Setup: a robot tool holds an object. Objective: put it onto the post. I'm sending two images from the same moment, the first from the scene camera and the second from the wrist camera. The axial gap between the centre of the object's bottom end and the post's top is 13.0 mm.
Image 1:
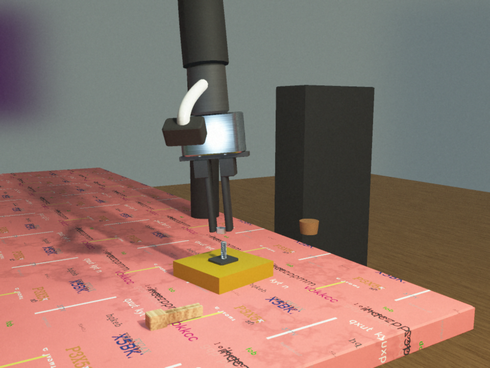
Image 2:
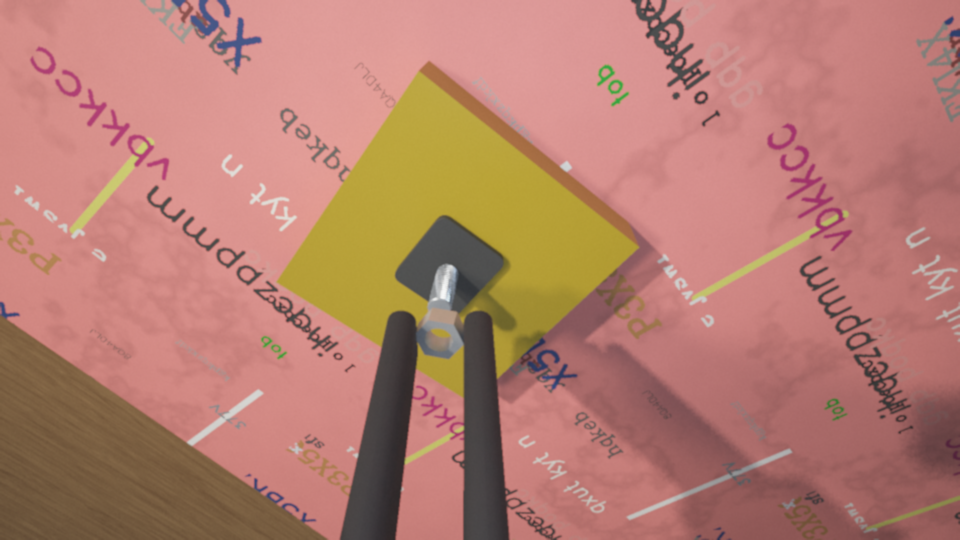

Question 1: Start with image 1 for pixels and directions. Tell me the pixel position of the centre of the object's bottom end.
(221,232)
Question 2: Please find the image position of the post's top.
(223,241)
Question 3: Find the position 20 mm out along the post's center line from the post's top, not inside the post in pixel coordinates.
(223,227)
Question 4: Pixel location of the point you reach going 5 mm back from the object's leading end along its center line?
(221,229)
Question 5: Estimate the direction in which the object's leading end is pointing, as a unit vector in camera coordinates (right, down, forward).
[-0.05, 0.98, 0.17]
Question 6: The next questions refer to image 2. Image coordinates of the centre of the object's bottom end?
(442,326)
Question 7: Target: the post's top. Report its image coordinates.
(439,308)
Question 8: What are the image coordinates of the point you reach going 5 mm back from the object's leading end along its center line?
(439,336)
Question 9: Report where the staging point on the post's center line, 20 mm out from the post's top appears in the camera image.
(430,346)
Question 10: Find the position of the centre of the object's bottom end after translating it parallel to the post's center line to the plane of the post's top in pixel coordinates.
(447,302)
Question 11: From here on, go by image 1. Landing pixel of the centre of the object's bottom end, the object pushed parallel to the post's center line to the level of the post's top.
(221,242)
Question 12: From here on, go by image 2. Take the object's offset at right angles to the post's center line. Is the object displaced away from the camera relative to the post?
No
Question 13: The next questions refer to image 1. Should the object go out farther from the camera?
Yes
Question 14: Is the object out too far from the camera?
No
